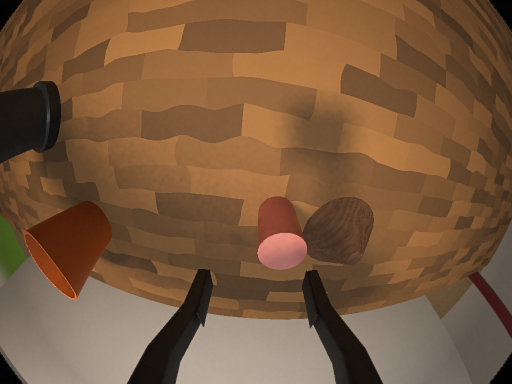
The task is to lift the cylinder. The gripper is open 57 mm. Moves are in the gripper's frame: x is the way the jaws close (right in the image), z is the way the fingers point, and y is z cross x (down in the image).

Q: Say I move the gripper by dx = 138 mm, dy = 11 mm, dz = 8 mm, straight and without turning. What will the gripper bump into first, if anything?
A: Nothing

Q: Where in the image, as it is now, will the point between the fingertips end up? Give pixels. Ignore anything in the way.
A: (414, 262)

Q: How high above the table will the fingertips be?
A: 54 mm

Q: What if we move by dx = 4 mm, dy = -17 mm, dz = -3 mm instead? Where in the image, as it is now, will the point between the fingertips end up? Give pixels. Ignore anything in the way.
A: (265, 264)

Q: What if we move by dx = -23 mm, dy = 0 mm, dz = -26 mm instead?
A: (213, 314)

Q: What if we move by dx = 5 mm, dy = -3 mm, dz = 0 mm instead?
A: (266, 277)

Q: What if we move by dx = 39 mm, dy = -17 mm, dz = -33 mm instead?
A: (342, 305)
